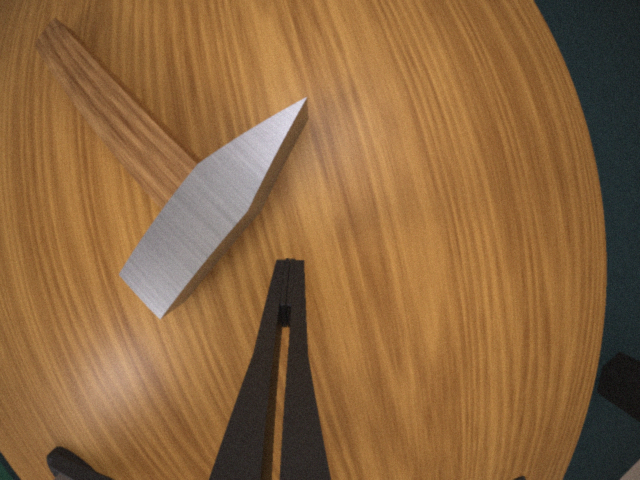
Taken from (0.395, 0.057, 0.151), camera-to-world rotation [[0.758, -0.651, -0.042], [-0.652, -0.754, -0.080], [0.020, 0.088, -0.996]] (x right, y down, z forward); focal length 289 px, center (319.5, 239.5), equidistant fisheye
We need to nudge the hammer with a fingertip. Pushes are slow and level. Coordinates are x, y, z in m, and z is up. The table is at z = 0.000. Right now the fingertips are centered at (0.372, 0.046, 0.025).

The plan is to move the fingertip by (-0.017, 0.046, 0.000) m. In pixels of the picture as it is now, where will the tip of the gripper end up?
(198, 216)

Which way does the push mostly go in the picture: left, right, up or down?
left

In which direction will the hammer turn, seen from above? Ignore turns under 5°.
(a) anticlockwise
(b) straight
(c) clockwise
b

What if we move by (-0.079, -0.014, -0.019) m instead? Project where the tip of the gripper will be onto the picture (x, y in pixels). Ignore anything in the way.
(211, 365)
